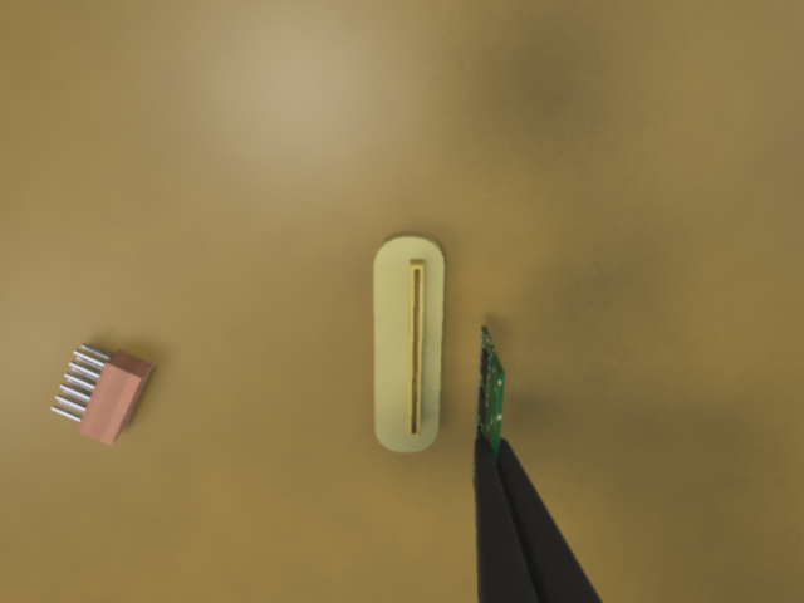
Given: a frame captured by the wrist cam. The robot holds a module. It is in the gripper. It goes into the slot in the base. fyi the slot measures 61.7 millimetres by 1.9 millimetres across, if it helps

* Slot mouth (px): [415, 355]
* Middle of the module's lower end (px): [478, 406]
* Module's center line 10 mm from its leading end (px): [482, 422]
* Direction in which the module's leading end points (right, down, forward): [-0.01, -0.34, 0.94]
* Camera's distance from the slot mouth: 19.9 cm
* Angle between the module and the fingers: 0°
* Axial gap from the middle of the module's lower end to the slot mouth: 1.0 mm
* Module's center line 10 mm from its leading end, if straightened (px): [482, 422]

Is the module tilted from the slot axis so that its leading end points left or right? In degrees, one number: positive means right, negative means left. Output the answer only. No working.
0

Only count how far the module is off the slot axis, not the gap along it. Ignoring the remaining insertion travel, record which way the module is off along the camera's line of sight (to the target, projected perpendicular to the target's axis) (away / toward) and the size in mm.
Away, 23.3 mm

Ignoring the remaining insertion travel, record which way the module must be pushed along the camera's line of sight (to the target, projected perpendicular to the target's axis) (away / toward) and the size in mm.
Toward, 23.3 mm

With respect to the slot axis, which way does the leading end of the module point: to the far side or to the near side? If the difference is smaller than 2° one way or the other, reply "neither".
neither
